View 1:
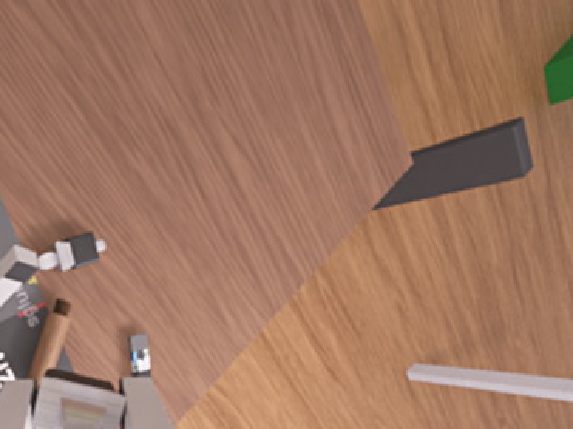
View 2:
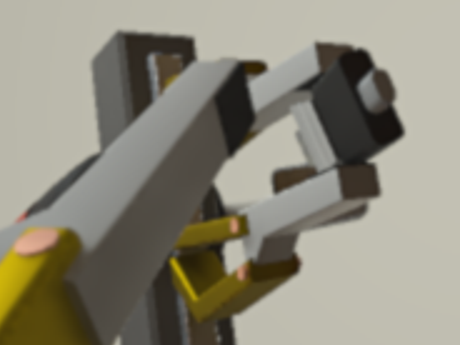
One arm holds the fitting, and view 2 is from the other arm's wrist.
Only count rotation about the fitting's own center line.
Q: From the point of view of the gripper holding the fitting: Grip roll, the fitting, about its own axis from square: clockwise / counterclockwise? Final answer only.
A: Clockwise
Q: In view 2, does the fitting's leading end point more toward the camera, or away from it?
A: Toward
